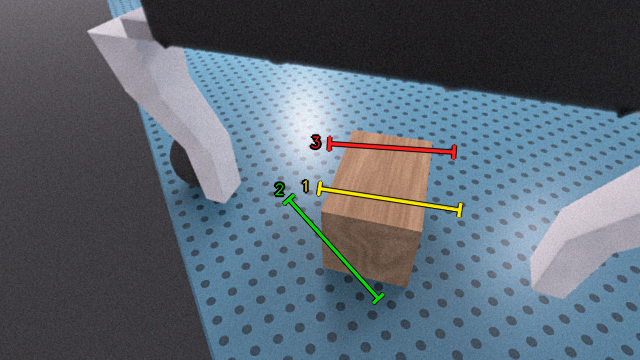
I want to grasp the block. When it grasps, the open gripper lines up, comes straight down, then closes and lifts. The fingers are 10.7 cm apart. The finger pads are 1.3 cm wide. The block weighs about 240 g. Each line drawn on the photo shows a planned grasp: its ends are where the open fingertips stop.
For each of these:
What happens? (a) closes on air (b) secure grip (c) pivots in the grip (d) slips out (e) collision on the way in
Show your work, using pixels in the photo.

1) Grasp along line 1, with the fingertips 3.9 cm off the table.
Open fingertips: (319, 188) and (459, 210)
Way in: clear.
The fingers overlap it by 2.6 cm from their tips.
Width at the pads: 6.4 cm
Once gripped, the pads press on it head-on.
Weight: about 240 g
Center of mass: (378, 203), 0.2 cm horizontally from the middle of where it's gripped
The pads can hold that.
Answer: b
